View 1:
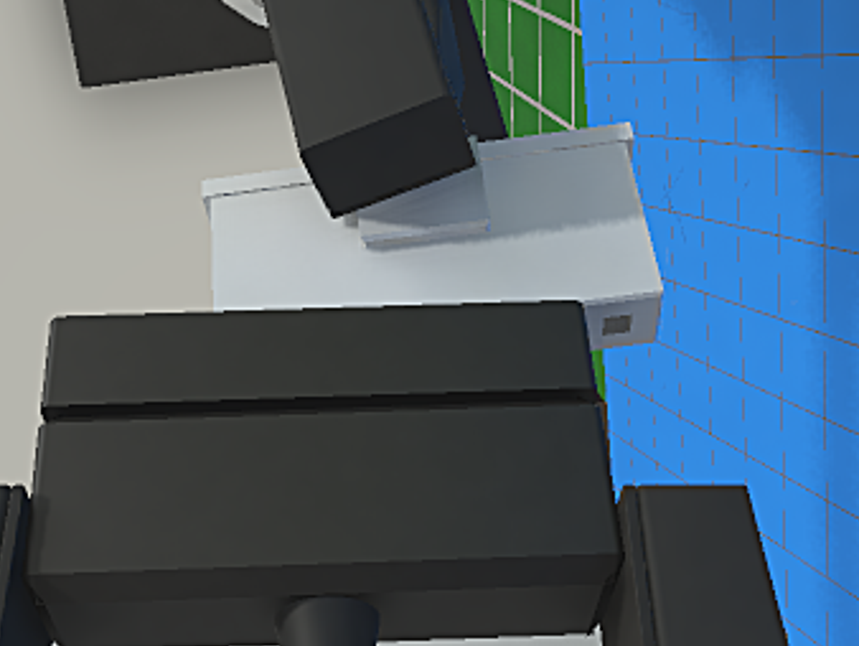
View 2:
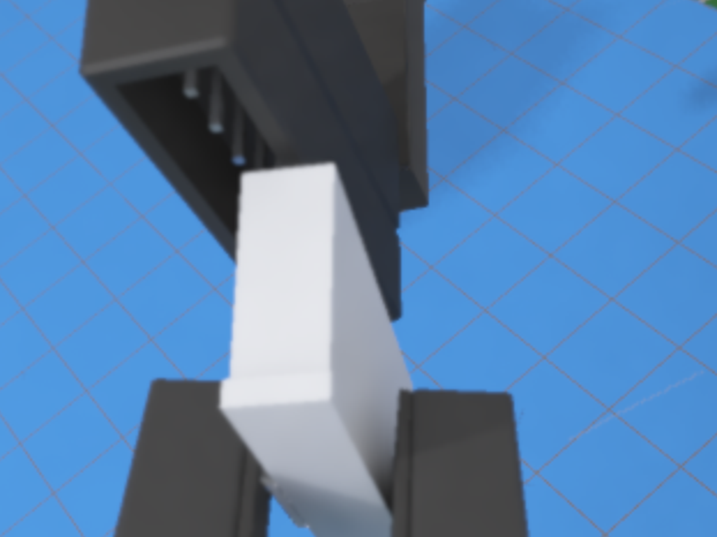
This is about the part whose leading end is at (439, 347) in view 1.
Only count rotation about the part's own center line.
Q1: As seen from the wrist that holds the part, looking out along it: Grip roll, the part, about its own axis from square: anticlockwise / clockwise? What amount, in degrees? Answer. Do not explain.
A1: Anticlockwise, 12°
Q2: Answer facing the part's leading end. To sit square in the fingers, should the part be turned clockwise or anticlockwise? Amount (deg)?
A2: Anticlockwise, 12°
